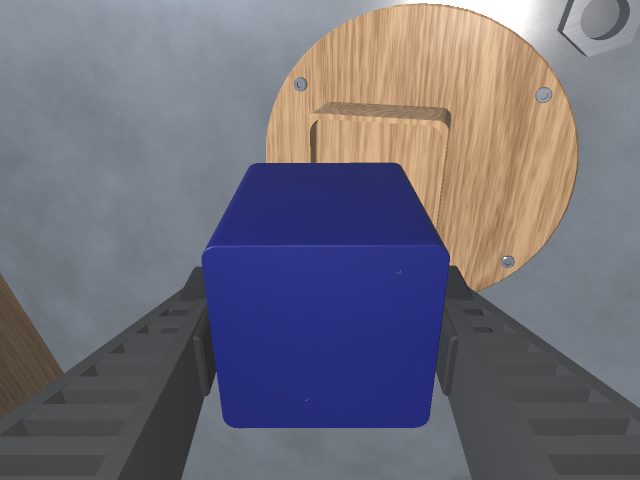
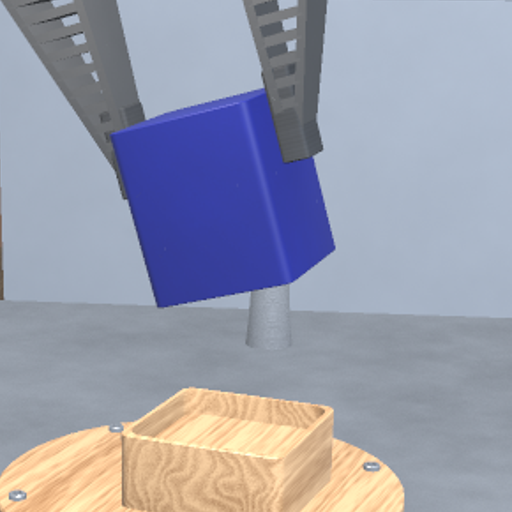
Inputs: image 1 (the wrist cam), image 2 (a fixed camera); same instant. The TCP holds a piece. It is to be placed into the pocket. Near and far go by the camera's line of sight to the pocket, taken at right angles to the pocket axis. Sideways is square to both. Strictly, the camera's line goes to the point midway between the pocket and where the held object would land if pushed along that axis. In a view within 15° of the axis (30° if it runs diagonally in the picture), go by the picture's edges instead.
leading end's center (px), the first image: (325, 234)
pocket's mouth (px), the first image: (371, 186)
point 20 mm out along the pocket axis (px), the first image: (362, 203)
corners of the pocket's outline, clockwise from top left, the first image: (309, 118), (444, 126), (429, 249), (311, 234)
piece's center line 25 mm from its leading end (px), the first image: (325, 269)
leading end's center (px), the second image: (248, 278)
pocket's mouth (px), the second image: (230, 420)
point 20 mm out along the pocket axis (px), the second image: (231, 366)
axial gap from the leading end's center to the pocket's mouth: 53.2 mm
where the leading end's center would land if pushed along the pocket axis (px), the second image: (244, 423)
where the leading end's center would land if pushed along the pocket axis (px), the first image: (357, 182)
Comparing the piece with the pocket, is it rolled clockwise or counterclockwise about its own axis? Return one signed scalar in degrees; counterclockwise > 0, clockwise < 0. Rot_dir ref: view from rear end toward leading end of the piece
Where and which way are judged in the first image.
0.5
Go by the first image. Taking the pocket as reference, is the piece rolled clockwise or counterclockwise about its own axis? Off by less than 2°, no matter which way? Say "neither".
neither
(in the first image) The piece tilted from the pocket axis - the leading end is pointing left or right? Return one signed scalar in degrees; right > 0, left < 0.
-13.3
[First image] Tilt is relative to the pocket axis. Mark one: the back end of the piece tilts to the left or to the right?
right
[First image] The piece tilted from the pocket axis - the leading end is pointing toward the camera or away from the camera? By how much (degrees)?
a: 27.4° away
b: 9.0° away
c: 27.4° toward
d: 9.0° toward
b
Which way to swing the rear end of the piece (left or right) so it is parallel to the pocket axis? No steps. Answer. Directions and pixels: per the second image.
right
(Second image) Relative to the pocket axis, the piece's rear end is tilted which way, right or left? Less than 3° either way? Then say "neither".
left
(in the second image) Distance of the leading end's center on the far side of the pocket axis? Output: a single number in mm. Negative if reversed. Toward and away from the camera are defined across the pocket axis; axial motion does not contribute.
-3.3
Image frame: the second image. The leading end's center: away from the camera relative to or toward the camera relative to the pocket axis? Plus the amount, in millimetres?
toward, 3.3 mm
